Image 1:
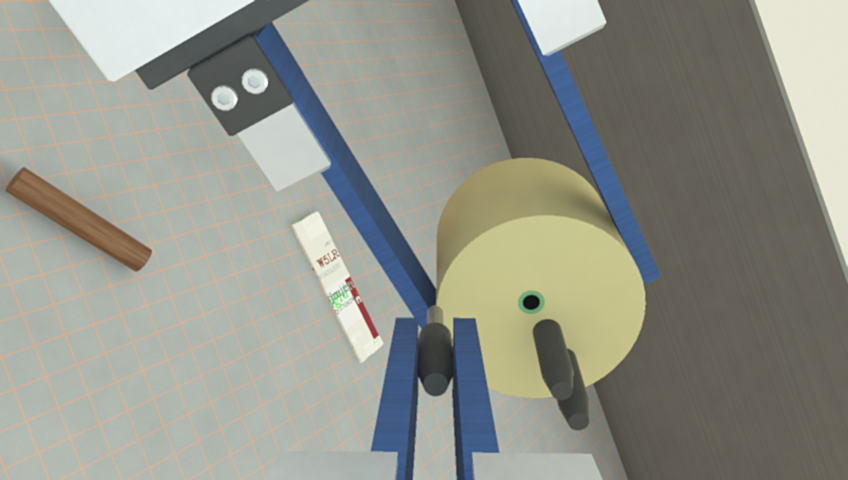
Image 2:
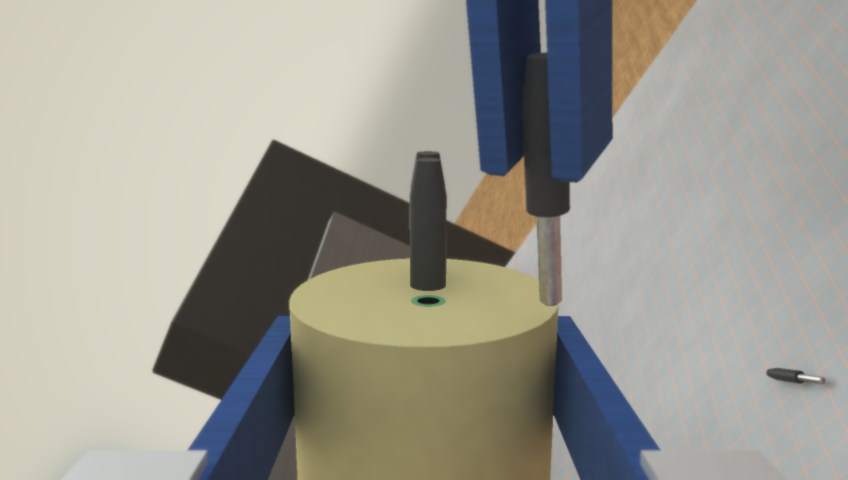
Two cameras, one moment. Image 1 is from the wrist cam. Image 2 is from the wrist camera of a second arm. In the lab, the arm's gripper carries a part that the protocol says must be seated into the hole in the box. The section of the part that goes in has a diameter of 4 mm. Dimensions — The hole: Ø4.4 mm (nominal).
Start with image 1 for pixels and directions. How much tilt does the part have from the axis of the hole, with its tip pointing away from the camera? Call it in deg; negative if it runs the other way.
+11.0
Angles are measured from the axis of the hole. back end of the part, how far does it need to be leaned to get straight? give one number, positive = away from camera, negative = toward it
+11.0°
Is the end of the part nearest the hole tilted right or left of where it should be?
left
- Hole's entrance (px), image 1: [531, 302]
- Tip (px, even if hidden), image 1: [434, 312]
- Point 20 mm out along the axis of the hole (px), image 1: [541, 345]
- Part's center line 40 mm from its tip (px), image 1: [435, 377]
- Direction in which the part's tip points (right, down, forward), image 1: [0.01, -0.22, 0.97]
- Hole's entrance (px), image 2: [428, 300]
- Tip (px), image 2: [550, 302]
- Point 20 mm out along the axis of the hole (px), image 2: [428, 198]
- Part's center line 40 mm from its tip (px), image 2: [544, 79]
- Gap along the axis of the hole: 3.3 mm
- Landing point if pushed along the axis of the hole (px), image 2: [550, 319]
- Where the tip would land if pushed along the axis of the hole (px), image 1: [435, 306]
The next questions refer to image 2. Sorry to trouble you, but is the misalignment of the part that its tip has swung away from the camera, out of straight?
Yes
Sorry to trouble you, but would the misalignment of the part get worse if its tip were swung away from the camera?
Yes
